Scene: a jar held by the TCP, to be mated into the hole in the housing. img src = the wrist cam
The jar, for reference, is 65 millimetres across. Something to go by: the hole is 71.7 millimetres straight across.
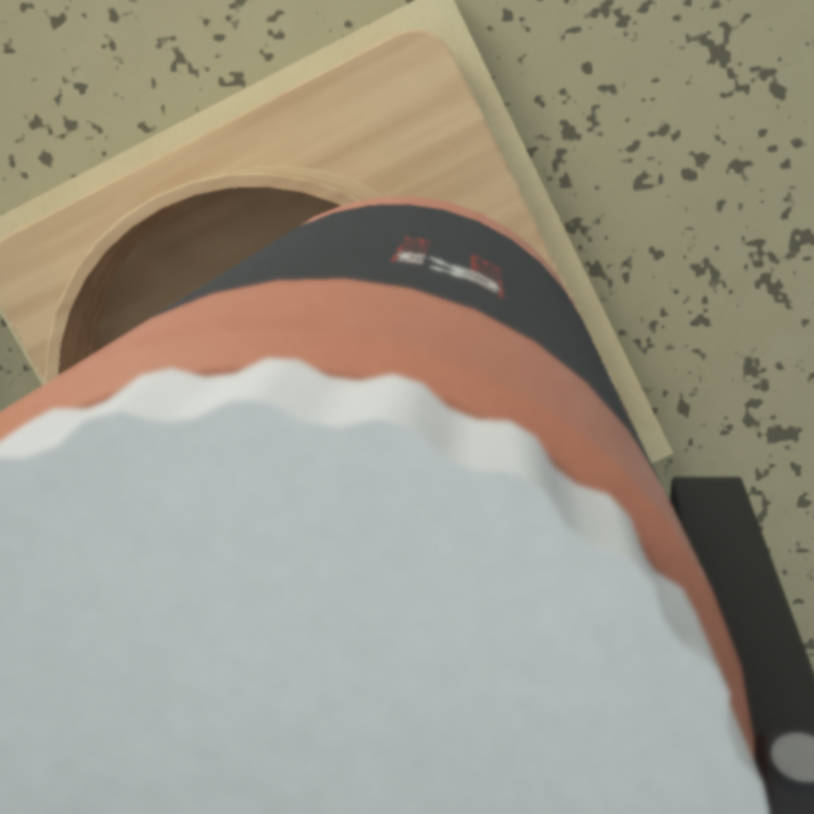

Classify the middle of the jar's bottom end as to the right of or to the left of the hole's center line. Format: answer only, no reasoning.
Right

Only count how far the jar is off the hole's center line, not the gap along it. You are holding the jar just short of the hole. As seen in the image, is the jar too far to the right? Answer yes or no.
Yes

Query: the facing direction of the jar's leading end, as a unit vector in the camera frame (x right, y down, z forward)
[0.00, -0.20, 0.98]

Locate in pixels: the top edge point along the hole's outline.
[253, 186]

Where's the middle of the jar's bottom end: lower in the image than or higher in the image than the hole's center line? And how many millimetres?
Higher, 2.1 mm

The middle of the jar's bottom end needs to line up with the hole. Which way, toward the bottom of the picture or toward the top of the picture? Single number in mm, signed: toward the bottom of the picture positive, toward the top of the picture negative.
2.1

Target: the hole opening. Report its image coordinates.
[260, 390]

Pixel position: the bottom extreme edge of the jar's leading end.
[406, 551]

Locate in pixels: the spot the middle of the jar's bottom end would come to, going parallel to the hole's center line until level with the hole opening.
[405, 379]

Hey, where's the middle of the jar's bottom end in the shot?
[404, 384]

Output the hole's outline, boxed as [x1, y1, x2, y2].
[59, 187, 462, 582]

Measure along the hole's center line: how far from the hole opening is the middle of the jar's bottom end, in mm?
4.2 mm

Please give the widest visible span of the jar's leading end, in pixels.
352 px

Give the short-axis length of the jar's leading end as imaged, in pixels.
341 px

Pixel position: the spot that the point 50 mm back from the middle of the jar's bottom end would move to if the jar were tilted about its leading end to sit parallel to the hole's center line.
[382, 459]

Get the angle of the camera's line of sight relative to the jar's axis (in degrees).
12°

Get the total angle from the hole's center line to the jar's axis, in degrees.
0°
